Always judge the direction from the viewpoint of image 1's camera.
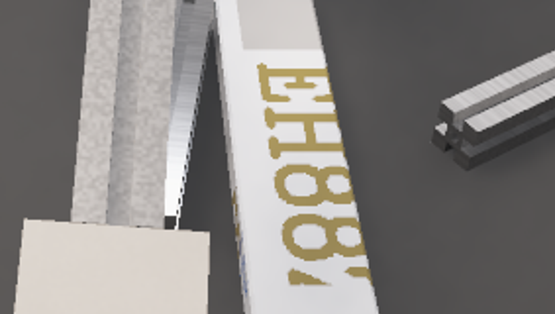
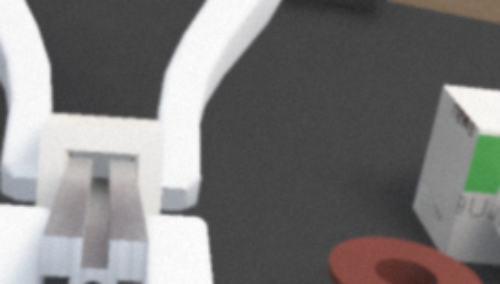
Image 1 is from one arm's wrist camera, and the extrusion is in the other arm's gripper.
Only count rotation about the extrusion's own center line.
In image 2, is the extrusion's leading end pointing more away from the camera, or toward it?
Away
